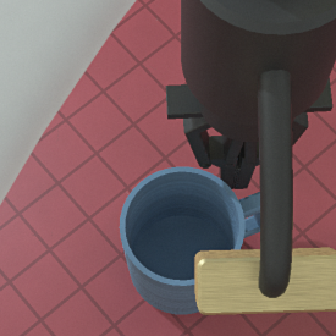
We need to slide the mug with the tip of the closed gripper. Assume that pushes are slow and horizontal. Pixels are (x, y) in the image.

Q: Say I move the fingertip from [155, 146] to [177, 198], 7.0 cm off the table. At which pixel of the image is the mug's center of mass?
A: [189, 245]

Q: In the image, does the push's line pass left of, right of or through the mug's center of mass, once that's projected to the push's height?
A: Through it

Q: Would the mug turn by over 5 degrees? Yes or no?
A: No
